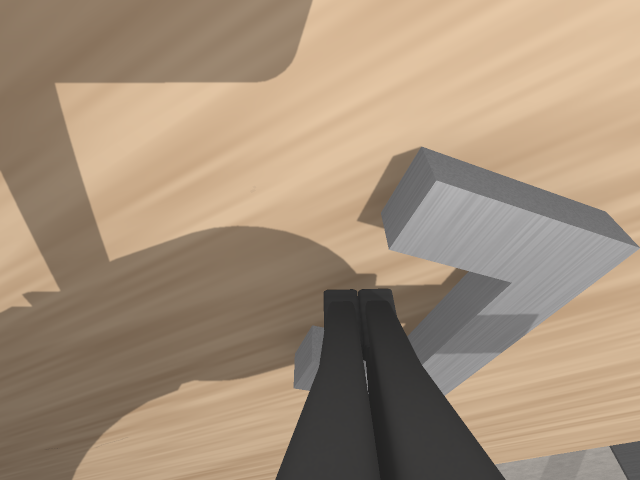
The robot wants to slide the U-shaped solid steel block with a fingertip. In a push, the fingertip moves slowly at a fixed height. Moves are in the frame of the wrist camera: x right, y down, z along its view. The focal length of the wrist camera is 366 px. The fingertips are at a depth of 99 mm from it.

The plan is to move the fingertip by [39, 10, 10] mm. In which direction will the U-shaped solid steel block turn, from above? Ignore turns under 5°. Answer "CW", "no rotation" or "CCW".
no rotation

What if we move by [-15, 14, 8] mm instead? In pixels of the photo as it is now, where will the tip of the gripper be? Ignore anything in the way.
[304, 339]

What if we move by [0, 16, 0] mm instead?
[356, 357]
